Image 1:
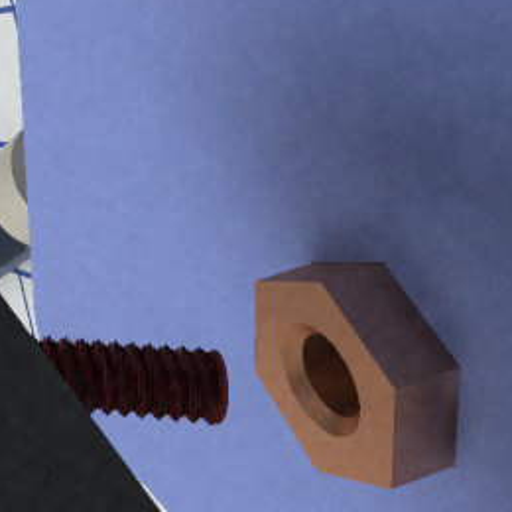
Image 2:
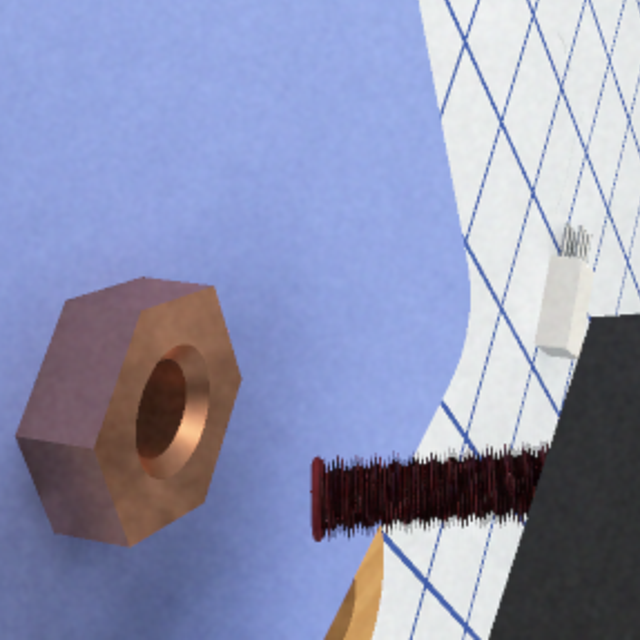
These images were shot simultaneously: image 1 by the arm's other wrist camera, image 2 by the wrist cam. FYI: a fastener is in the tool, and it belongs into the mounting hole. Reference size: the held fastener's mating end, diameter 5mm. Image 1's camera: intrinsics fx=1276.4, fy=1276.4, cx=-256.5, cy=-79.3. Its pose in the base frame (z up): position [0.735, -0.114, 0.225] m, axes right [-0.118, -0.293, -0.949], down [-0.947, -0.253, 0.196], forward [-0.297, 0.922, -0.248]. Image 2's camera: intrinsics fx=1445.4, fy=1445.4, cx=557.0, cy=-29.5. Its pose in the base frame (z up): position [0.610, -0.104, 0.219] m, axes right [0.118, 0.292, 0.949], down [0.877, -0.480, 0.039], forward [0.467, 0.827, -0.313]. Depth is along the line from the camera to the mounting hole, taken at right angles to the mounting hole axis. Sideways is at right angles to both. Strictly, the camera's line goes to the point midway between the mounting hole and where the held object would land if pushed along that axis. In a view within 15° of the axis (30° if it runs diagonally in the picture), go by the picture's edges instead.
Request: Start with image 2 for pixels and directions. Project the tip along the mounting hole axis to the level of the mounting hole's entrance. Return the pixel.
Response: [175, 475]

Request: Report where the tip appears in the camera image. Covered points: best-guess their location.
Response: [313, 499]

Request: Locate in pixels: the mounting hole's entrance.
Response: [174, 410]

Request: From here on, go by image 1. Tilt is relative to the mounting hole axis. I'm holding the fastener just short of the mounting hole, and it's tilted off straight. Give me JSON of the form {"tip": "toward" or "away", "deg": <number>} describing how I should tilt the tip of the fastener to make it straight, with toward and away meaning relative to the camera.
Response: {"tip": "away", "deg": 12}

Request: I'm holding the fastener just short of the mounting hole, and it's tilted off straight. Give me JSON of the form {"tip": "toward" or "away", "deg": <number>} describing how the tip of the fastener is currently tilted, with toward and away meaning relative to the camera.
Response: {"tip": "toward", "deg": 12}

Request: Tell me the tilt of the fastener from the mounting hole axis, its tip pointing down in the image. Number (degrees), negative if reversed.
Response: 22

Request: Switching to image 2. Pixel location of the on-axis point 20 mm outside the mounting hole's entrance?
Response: [478, 458]

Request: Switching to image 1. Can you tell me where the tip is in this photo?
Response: [219, 386]

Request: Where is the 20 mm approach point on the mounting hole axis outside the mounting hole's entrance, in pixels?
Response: [70, 463]

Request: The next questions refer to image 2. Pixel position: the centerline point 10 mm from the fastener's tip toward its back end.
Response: [481, 486]

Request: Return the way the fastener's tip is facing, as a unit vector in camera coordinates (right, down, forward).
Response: [-0.99, 0.04, -0.11]

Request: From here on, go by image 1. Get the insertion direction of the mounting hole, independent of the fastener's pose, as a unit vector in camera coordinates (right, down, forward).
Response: [0.95, -0.20, 0.25]

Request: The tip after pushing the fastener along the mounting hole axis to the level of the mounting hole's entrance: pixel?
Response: [336, 347]

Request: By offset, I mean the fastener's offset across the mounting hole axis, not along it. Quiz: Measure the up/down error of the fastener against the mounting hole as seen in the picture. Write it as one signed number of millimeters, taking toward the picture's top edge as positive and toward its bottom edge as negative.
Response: +2 mm

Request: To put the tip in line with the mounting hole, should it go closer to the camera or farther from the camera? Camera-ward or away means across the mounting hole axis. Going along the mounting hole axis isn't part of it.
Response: Farther

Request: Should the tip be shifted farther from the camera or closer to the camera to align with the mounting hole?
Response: Farther

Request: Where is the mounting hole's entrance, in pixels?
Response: [318, 379]

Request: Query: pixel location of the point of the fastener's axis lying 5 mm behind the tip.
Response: [143, 380]

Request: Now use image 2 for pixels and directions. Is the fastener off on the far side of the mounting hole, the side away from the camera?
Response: Yes

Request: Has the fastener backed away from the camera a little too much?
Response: Yes

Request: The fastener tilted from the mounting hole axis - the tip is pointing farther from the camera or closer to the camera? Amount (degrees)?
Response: Closer, 21°
